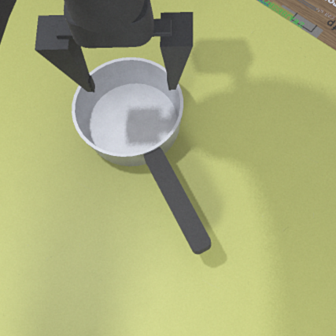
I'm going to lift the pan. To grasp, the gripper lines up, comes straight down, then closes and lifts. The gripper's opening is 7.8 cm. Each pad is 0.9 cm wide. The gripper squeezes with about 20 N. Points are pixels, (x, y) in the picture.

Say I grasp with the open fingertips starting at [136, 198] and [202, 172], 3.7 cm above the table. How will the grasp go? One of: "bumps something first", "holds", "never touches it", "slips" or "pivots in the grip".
pivots in the grip
